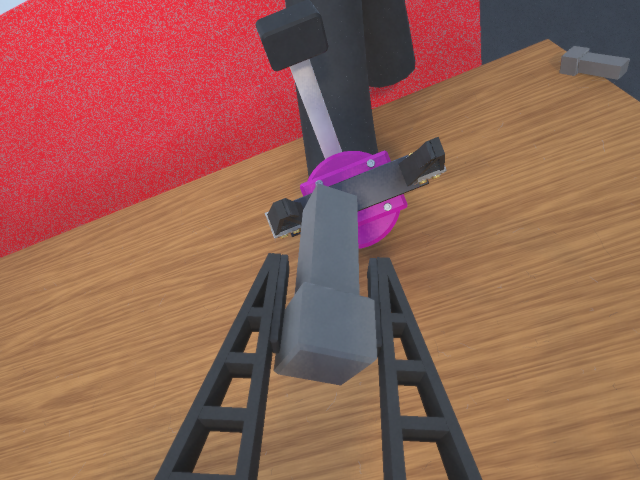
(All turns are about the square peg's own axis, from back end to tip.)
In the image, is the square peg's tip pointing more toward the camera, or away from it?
Away
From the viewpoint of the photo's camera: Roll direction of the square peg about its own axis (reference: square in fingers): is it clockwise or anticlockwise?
Clockwise
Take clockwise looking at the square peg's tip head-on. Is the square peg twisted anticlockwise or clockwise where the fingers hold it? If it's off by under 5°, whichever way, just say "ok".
Anticlockwise
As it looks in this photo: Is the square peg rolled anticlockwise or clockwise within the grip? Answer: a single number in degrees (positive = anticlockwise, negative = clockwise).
-21
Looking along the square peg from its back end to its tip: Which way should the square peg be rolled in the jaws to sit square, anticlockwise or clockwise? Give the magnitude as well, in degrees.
21° anticlockwise
